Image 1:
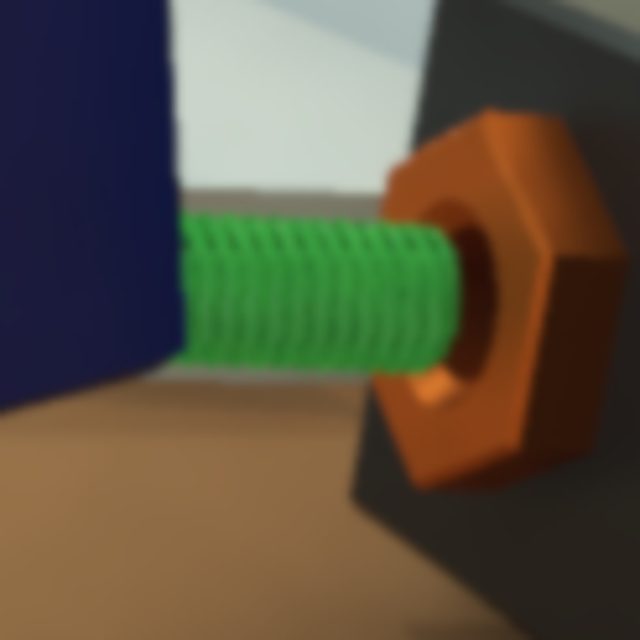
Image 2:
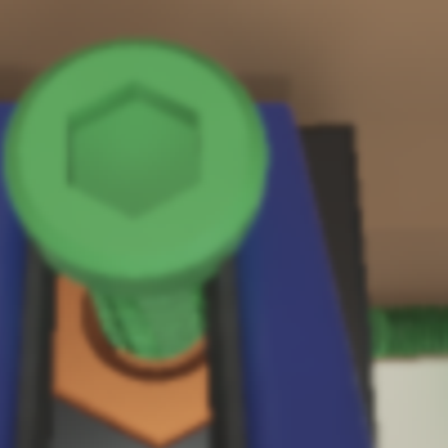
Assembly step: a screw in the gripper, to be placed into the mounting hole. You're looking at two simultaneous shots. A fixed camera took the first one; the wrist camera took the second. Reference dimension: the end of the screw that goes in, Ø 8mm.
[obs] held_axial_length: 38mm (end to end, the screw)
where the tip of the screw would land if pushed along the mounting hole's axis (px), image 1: (445, 300)
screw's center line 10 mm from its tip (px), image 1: (253, 292)
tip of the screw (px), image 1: (426, 299)
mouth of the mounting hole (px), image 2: (156, 311)
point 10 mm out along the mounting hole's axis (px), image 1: (272, 296)
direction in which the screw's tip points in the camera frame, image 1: [0.94, 0.04, 0.35]
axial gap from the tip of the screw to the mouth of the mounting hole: 0.11 cm
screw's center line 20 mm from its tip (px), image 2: (146, 242)
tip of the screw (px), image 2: (155, 310)
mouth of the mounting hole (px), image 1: (445, 303)
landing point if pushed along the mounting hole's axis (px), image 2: (156, 313)
